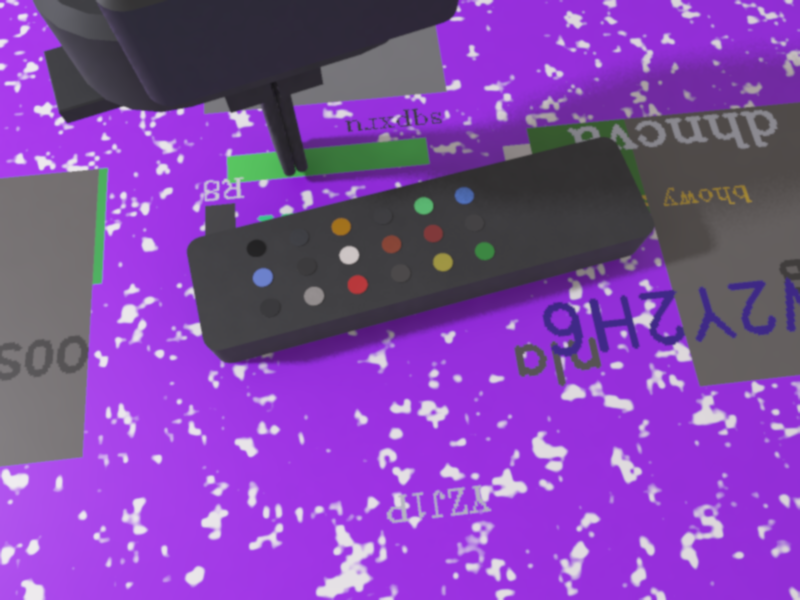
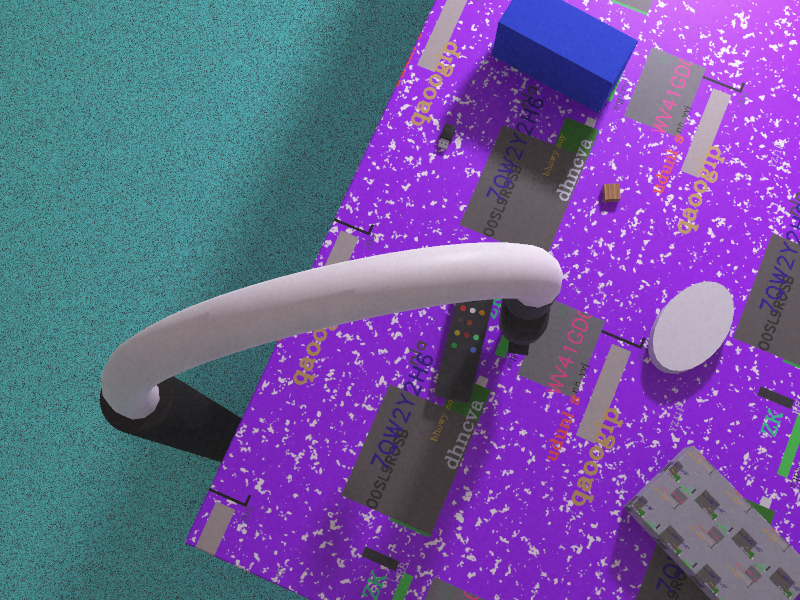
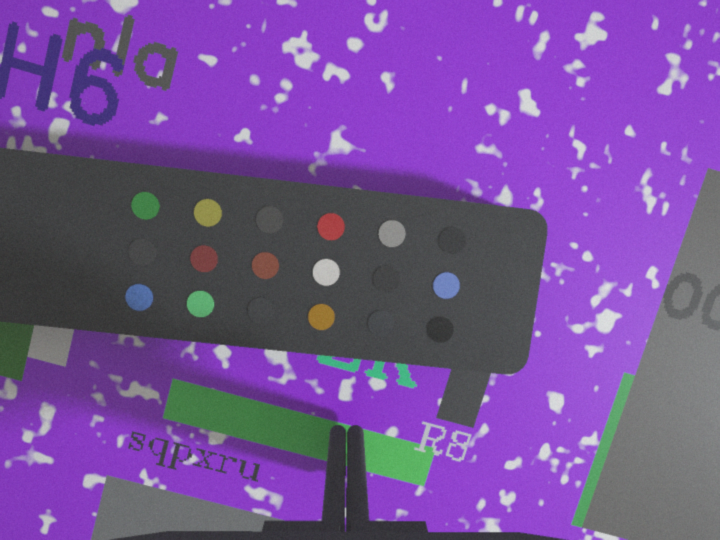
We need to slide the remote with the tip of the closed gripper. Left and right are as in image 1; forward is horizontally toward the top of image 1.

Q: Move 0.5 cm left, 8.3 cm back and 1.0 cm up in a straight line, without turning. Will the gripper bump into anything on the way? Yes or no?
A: Yes
